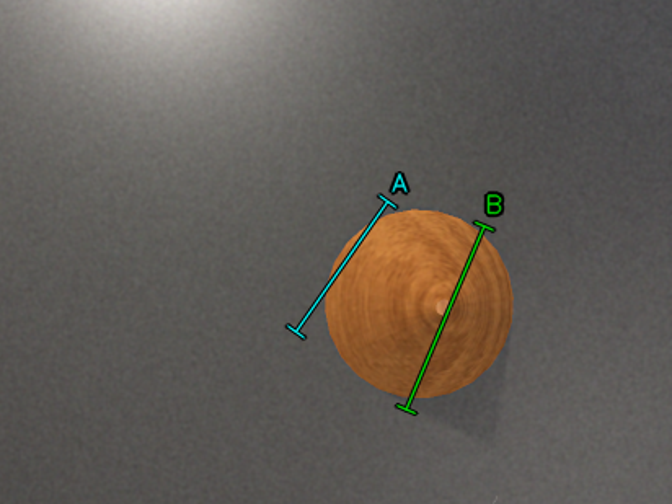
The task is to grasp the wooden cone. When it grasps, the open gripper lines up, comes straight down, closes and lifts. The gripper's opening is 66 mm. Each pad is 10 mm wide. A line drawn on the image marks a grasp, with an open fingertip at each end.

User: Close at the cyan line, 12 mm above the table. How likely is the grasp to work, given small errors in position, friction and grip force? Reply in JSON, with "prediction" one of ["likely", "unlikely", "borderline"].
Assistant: {"prediction": "unlikely"}
